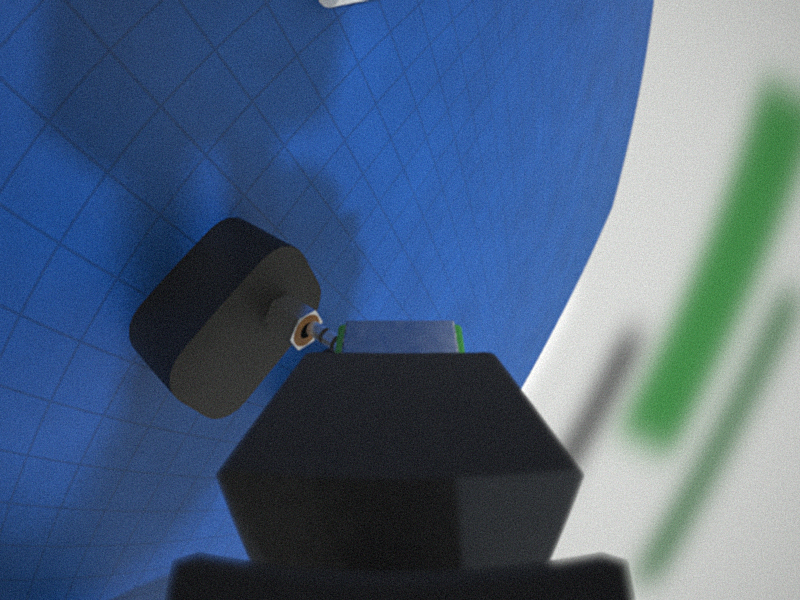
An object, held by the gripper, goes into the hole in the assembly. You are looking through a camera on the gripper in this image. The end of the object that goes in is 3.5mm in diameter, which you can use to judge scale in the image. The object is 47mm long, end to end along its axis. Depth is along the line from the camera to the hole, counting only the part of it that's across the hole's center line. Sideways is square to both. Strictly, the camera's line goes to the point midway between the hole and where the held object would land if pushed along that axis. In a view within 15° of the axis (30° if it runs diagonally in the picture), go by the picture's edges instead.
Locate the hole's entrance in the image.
(306, 330)

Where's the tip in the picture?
(310, 326)

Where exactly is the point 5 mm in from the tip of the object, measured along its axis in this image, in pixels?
(326, 336)

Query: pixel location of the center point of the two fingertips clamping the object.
(399, 367)

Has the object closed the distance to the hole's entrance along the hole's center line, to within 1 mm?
yes

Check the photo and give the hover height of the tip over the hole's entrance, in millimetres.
0

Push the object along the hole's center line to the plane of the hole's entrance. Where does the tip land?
(309, 326)
